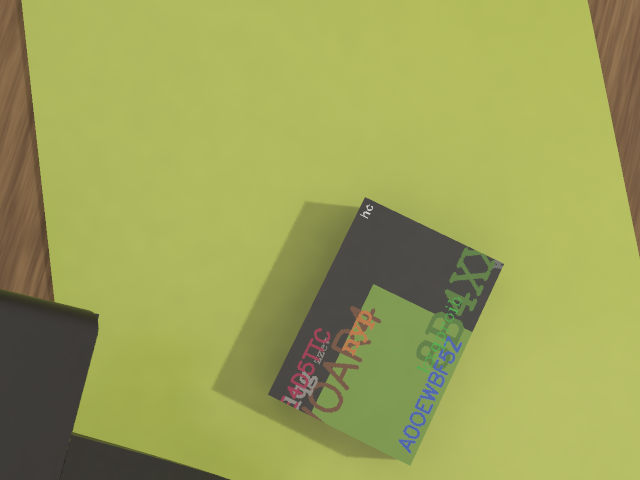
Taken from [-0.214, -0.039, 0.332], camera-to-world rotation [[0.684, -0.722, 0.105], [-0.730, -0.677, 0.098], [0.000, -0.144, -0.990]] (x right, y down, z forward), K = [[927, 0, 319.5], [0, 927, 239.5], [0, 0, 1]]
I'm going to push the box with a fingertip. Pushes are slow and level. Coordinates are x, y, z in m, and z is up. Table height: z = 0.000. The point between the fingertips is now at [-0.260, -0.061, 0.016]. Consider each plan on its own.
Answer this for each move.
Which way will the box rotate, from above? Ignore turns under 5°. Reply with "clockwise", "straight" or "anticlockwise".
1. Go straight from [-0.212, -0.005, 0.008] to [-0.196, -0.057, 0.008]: anticlockwise
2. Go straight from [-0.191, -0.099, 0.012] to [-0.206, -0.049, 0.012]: clockwise
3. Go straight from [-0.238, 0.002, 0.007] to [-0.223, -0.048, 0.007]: anticlockwise
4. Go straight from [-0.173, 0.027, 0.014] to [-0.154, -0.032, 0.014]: clockwise
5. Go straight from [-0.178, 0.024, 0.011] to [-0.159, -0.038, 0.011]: clockwise
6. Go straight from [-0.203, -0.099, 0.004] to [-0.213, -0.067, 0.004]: clockwise
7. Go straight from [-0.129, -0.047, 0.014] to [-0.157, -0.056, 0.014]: clockwise
